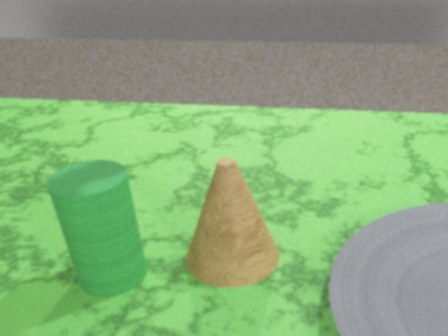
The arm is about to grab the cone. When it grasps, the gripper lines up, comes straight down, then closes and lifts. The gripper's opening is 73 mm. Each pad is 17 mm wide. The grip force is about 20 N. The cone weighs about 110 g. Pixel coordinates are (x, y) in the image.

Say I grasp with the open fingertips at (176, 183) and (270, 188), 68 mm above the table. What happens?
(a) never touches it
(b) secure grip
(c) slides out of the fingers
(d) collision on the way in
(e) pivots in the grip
b
